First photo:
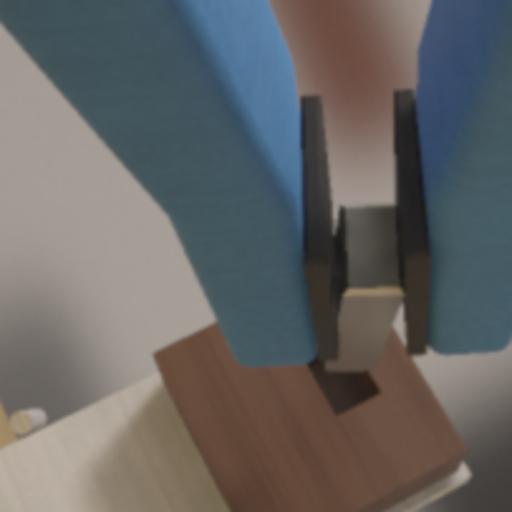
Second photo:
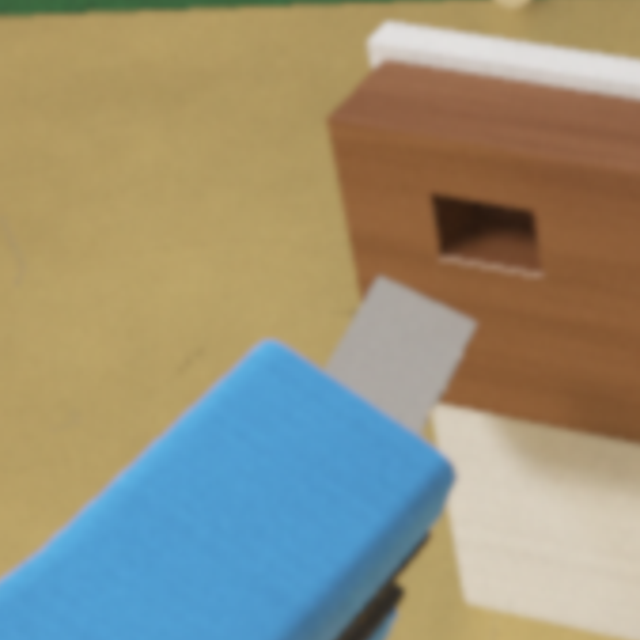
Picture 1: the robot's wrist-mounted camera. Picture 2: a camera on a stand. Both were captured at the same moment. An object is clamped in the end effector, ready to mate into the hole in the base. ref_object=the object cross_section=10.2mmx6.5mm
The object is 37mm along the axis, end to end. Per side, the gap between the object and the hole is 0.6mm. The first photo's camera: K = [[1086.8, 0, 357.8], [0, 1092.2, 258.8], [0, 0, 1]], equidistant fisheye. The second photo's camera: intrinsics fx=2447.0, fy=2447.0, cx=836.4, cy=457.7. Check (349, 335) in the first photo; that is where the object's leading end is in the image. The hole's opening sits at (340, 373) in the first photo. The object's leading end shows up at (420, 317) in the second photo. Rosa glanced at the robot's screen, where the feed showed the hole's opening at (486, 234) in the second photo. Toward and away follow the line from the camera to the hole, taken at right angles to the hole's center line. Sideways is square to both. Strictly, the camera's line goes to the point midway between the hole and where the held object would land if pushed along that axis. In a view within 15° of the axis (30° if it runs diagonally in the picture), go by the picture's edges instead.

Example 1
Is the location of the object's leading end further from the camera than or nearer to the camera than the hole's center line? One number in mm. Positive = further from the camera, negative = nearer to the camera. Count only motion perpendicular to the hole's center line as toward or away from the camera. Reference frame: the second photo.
-1

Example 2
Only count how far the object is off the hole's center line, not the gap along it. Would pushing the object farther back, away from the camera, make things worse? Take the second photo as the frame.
No

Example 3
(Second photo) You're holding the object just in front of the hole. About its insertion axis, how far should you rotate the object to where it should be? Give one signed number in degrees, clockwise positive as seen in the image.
-26.4°

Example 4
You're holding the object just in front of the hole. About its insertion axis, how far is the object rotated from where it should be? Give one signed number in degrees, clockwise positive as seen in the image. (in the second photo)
+26.4°

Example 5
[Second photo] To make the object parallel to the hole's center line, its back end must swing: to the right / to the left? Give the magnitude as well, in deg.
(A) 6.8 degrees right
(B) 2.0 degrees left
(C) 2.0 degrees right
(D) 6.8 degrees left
D
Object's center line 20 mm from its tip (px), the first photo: (360, 294)
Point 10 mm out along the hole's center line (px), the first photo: (341, 349)
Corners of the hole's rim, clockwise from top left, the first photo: (299, 353), (344, 330), (381, 393), (335, 416)
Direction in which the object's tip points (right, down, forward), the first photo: [-0.07, 0.32, 0.95]
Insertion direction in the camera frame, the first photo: [-0.04, 0.43, 0.90]
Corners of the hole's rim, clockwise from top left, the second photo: (430, 193), (533, 211), (542, 275), (440, 257)
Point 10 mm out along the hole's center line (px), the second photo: (442, 289)
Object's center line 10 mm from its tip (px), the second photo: (385, 382)
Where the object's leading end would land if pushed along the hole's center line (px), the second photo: (490, 230)
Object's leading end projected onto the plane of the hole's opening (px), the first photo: (345, 374)
